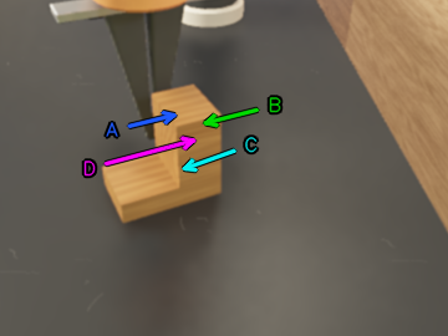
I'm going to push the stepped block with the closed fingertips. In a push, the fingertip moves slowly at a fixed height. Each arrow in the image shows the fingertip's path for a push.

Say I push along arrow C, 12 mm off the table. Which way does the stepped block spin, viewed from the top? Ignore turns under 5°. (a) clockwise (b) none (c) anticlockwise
b
